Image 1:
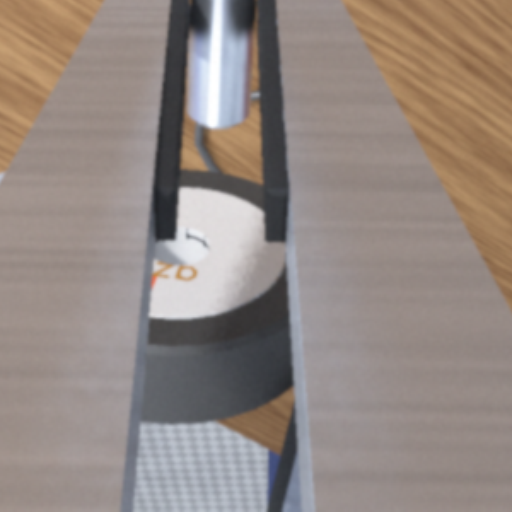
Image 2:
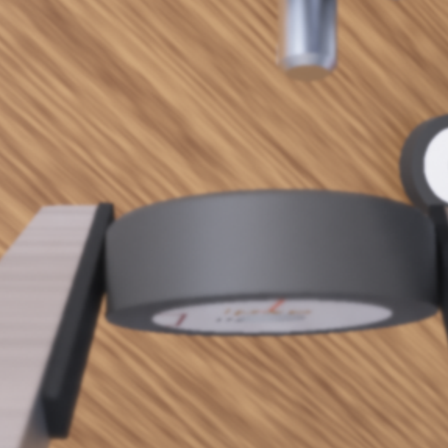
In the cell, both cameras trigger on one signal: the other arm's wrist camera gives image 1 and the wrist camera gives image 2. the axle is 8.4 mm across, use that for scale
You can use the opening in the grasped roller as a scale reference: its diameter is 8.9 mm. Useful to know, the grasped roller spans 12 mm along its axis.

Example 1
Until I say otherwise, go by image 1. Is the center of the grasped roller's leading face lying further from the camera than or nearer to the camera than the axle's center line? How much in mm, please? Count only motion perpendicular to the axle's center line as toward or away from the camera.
further, 2 mm
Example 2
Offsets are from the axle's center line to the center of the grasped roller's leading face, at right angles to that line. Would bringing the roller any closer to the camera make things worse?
No
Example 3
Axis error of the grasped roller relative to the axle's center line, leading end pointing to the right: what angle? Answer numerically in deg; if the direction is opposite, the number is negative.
-2
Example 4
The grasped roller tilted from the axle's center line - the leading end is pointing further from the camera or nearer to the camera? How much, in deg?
further, 1 deg
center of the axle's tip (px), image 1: (218, 117)
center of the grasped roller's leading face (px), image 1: (178, 246)
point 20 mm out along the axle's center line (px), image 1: (212, 242)
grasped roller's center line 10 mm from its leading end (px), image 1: (179, 303)
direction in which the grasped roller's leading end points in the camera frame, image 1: [0.01, -0.93, -0.38]
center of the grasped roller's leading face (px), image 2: (269, 229)
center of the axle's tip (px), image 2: (307, 73)
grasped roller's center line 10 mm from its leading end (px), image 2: (271, 304)
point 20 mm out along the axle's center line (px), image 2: (308, 214)
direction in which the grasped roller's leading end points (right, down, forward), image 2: [-0.02, -0.98, 0.21]
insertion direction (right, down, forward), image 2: [0.01, -0.98, 0.21]
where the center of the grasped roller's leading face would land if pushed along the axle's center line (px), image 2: (271, 73)
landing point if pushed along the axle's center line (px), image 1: (183, 109)
